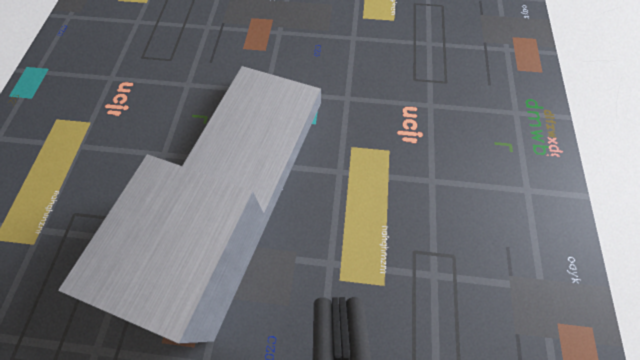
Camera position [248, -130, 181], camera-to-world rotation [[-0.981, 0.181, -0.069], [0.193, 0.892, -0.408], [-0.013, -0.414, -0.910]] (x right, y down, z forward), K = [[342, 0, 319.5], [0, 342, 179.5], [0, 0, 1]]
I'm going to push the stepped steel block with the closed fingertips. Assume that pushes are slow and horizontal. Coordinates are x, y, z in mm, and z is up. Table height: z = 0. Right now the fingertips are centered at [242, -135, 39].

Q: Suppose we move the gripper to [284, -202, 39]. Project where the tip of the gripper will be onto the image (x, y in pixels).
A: [215, 181]

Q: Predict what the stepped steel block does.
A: It slides, and turns counterclockwise by about 15° (seen from above).
